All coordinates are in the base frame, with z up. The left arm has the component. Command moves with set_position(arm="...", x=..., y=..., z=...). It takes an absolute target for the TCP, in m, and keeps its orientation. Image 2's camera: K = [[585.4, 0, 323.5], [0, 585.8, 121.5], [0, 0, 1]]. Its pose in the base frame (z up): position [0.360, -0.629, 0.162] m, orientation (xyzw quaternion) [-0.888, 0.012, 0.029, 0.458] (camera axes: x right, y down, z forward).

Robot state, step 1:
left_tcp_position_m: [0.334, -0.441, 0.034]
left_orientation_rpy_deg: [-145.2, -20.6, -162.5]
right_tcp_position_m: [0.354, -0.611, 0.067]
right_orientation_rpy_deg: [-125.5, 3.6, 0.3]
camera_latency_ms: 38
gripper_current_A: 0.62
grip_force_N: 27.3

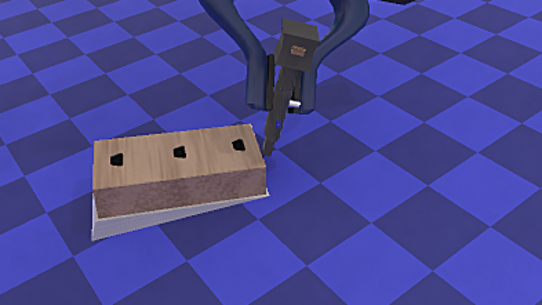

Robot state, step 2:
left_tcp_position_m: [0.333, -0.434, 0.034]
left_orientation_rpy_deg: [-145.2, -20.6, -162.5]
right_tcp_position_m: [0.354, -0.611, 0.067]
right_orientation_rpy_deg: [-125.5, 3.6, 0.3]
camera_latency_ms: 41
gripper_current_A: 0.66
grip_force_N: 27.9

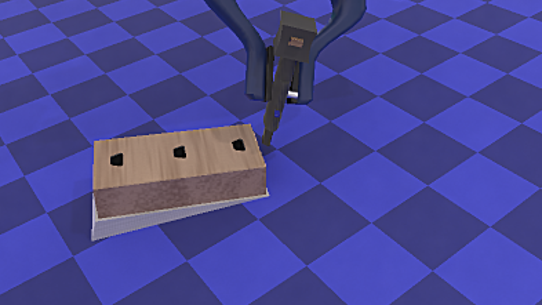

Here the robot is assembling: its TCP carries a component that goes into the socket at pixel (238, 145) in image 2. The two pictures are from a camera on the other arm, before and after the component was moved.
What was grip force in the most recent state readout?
27.9 N
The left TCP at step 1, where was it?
[0.334, -0.441, 0.034]
